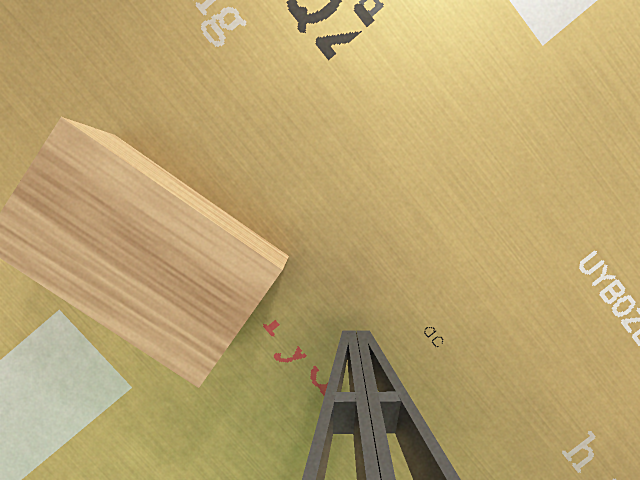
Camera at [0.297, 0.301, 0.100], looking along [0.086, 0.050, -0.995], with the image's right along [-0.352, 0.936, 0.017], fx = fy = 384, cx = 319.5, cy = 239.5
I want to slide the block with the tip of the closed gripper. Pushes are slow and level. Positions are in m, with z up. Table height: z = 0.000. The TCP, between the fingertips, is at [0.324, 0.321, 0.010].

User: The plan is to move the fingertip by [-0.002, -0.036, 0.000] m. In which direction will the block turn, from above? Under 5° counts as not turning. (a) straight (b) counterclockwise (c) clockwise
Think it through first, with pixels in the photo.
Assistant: The push goes from [355, 337] to [216, 279].
In the photo, it goes mostly left.
The center of mass is at [153, 251].
The push's line passes through the center of mass.
Pushing left, through the center of mass, slides it with almost no turn.
Answer: a
